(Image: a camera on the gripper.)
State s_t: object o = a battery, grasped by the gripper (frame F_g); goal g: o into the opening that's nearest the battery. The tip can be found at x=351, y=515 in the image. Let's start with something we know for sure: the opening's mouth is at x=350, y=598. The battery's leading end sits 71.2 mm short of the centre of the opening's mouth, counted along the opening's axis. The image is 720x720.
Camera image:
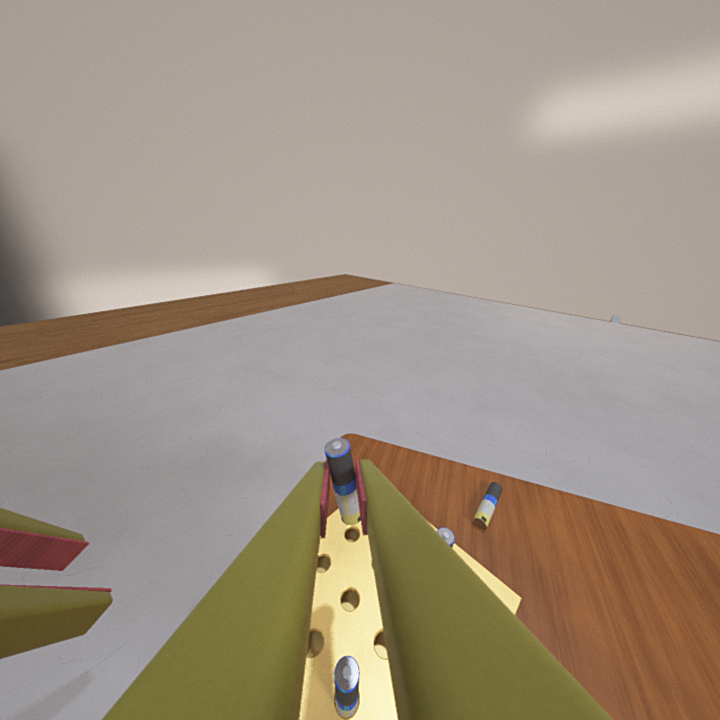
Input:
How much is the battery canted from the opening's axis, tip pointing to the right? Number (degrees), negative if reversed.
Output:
8
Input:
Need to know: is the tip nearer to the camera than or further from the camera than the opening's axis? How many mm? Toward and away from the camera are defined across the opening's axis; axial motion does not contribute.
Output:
3.1 mm further
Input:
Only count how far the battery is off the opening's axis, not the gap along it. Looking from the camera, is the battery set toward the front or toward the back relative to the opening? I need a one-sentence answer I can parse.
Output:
It is set toward the back.
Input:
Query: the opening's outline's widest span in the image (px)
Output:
23
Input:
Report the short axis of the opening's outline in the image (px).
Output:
19
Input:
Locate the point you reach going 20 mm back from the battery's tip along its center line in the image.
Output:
x=345, y=486
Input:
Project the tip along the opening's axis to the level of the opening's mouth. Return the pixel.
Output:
x=350, y=592
